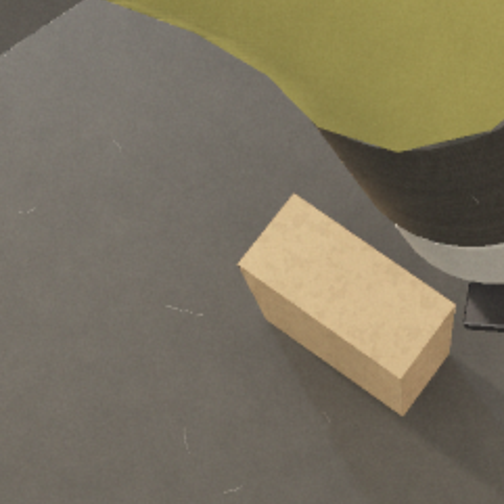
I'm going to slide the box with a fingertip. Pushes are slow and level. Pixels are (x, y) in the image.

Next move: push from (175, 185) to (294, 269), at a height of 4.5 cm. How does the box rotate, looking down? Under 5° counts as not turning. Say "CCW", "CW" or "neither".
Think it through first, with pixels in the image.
In the image, it goes mostly right.
The center of mass is at (352, 312). Projected to the push's height, it's at (350, 306).
The push's line passes through the center of mass.
Pushing right, through the center of mass, slides it with almost no turn.
Answer: neither
